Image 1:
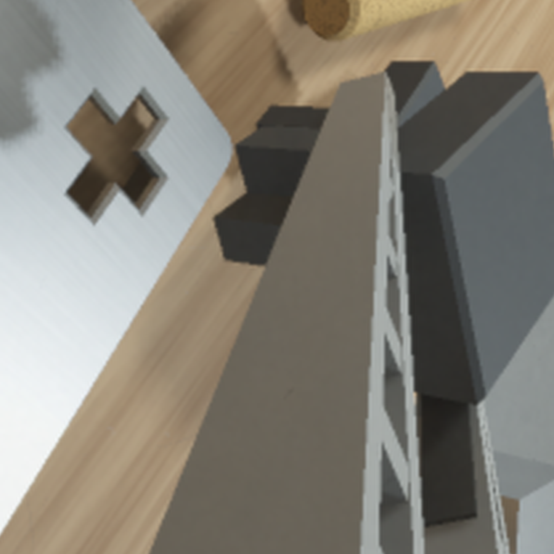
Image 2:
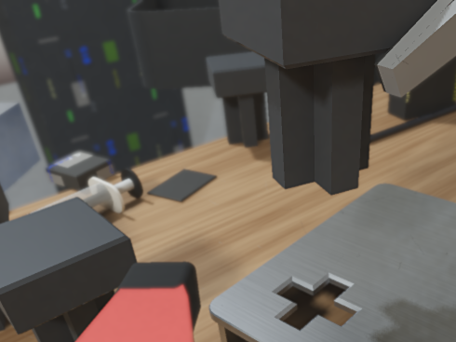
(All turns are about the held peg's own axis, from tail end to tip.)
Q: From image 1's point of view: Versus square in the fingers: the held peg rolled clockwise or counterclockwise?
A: clockwise

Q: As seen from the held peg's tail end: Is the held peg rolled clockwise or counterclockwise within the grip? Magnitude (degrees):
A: clockwise, 11°
